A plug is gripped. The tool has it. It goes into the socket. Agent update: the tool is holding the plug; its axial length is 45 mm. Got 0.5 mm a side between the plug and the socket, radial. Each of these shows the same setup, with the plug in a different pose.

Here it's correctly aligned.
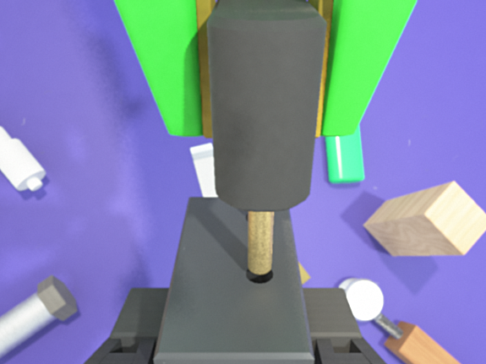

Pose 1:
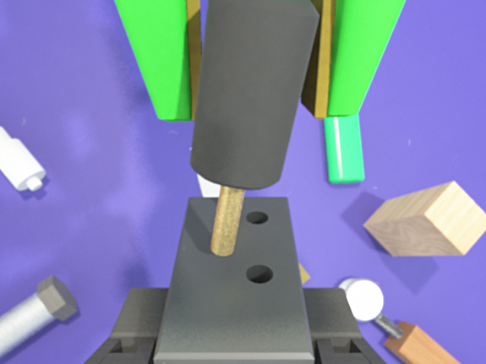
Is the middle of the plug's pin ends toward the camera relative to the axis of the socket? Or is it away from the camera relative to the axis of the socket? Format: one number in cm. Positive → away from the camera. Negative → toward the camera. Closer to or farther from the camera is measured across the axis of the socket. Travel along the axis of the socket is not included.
0.3
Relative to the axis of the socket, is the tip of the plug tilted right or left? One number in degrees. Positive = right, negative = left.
-10
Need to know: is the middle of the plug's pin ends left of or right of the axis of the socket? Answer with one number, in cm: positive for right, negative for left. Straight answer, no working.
-0.6
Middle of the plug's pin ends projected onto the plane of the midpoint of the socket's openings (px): (228, 235)

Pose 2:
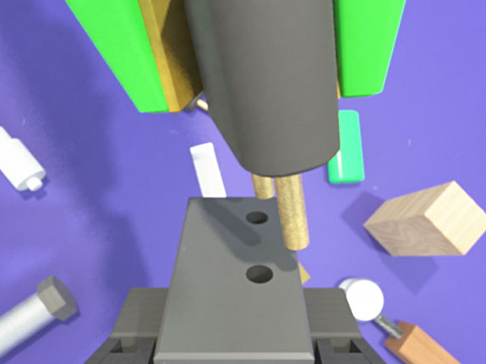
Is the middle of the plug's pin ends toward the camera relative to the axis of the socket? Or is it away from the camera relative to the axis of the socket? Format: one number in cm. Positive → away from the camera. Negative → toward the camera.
-0.2
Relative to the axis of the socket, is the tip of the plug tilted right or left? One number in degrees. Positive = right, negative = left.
10
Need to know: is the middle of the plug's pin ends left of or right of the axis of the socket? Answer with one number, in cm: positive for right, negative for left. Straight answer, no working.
0.4
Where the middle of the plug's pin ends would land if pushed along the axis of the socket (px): (277, 249)

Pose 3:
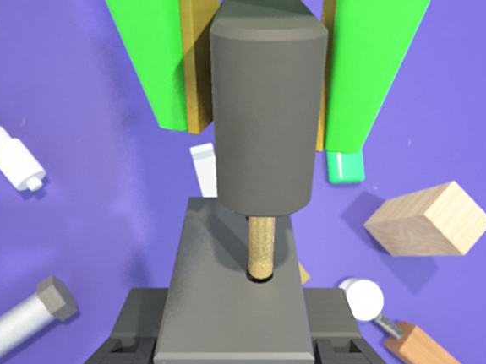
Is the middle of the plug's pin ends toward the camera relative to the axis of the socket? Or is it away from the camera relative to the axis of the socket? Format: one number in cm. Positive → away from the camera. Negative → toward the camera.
0.0
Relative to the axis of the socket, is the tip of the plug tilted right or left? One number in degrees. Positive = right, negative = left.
0
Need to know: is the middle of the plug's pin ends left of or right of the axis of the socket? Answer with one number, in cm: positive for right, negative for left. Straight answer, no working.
0.0
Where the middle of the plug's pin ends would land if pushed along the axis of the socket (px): (259, 243)

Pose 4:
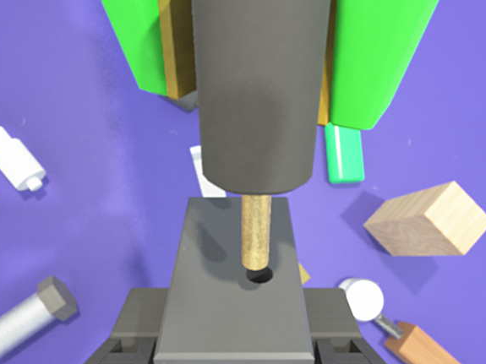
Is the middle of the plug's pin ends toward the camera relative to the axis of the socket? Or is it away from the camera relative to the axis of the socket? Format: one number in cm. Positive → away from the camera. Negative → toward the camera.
-0.7
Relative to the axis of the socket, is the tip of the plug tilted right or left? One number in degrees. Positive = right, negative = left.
0
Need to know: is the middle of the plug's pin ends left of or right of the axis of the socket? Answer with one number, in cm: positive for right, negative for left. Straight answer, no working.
-0.1
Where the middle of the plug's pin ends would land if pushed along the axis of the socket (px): (254, 264)

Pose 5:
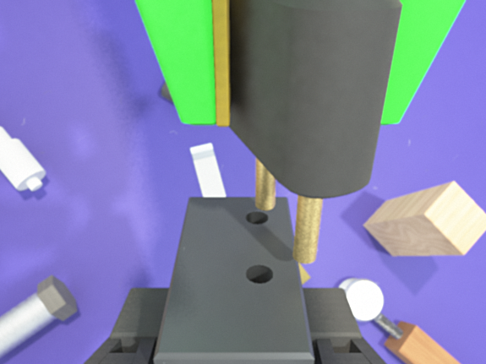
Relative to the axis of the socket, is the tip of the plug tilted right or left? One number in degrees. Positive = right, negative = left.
0
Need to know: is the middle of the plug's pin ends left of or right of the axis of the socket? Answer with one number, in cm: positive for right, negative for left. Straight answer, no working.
0.5
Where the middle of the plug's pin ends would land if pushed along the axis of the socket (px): (282, 243)

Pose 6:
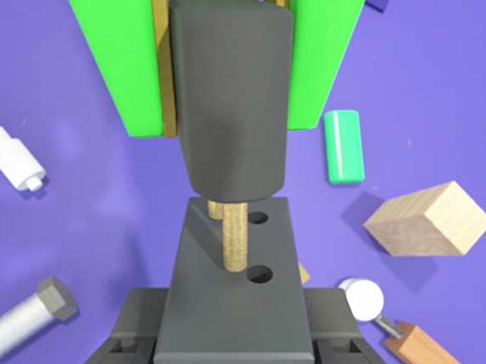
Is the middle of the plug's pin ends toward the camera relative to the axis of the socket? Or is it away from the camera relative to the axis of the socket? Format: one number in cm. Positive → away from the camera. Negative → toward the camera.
0.0
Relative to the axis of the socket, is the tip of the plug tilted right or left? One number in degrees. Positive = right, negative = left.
0
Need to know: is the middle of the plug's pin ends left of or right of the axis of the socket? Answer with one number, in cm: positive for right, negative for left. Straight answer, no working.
-0.7
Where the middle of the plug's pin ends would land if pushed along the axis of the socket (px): (226, 243)

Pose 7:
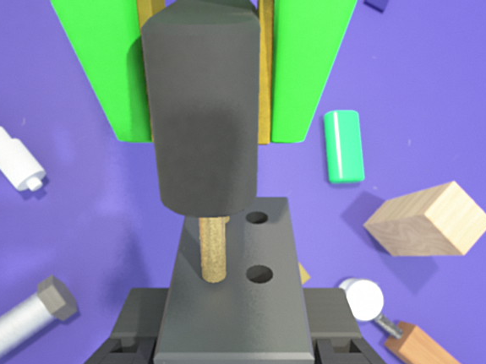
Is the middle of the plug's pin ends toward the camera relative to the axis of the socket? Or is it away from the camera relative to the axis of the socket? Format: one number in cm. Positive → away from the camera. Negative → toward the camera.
-0.1
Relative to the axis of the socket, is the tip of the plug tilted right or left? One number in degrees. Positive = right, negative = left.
0
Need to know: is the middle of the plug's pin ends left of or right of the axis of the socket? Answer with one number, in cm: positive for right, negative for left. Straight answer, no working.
-0.9
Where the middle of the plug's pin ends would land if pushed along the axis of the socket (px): (217, 247)
